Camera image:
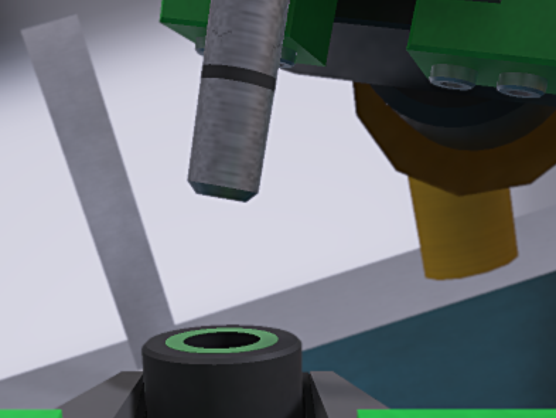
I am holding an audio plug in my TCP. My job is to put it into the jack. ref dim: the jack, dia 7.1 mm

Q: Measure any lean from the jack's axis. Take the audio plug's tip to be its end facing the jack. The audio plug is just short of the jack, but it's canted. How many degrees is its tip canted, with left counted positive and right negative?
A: +11°
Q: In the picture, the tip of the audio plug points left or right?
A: left
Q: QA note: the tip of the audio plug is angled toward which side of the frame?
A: Left
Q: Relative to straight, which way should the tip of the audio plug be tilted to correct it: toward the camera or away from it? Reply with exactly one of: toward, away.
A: away
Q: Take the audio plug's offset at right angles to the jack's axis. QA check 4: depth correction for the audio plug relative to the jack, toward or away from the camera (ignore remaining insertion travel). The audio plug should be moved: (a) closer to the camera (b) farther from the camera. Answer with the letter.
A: a
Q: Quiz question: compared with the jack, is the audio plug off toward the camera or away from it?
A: Away from it
